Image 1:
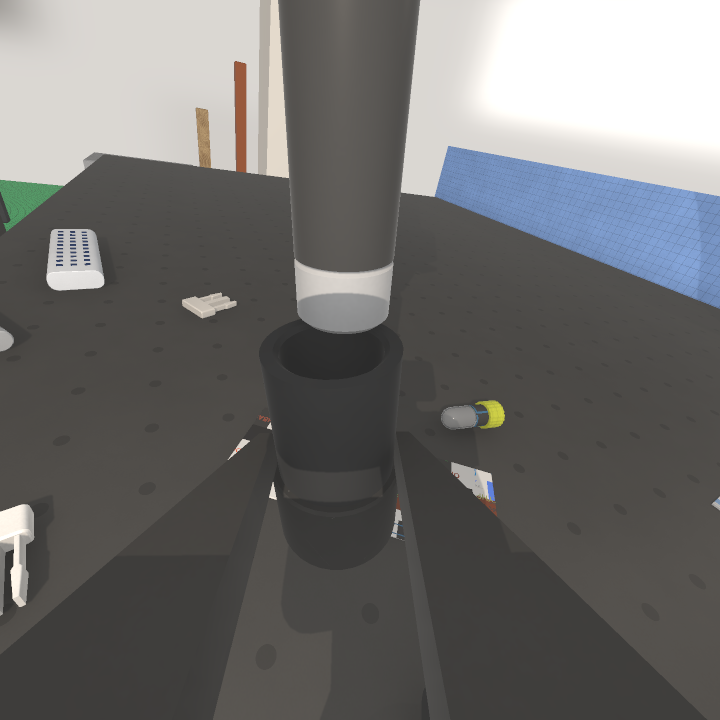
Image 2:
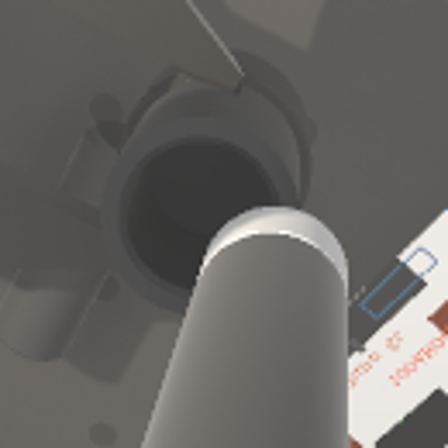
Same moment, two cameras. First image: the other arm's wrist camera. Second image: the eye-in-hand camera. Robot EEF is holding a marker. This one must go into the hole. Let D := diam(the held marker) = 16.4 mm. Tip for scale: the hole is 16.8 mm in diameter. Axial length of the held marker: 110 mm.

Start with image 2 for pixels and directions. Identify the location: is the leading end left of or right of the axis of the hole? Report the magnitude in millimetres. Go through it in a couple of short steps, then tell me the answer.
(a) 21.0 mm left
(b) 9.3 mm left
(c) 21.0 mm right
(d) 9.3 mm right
Leading end at x=275, y=275, hole at x=200, y=220
Gap along the axis ≈ 0.5 mm
Pushed straight in, it lands at x=275, y=274
Its miss has a component of 82.7 px right
Scale that way ≈ 8.86 px/mm
Offset = 82.7 / 8.86 = 9.3 mm
=> d

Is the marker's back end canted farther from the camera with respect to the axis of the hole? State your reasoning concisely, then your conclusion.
If it were straight, the marker would be seen about 17° from end-on
It's seen about 19° from end-on
Its back end leans 19 - 17 = 2° farther from the camera, so its leading end points closer to the camera
=> yes

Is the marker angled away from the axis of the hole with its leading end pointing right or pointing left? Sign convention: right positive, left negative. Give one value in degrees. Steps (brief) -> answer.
Leading end at x=275, y=275
30 mm back along its center line: x=258, y=380
If it were straight, that would be at x=270, y=374
The difference has a component of 10.8 px left
At about 10.94 px/mm, that's 10.8 / 10.94 = 1.0 mm
Its back end leans asin(1.0 / 30) = 2° that way, so its leading end points right
=> 2

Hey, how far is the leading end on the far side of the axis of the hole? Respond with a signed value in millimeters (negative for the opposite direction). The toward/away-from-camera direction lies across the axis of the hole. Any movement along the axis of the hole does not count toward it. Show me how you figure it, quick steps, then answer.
Image 2: leading end at x=275, y=275, hole at x=200, y=220
Image 1: leading end at x=343, y=314, hole at x=331, y=345
Let g be the gap along the axis, d the offset away from image 2's camera, and s the offset to the right in image 2
s ≈ 9.3 mm
In image 2 it looks 3.6 mm out along the axis: 0.26 g + 0.96 d - 0.12 s = 3.6
In image 1 it looks 5.6 mm out along the axis: 0.86 g + 0.13 d + 0.49 s = 5.6
Solving: g = 0.5 mm, d = 4.8 mm
=> 4.8
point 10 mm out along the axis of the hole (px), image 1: x=329, y=284
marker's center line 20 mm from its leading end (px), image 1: x=345, y=194
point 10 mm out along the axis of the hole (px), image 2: x=193, y=245
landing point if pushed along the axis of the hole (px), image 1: x=343, y=316

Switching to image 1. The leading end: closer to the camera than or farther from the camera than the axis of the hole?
farther

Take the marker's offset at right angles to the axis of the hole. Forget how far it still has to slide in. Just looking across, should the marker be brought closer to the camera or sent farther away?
closer
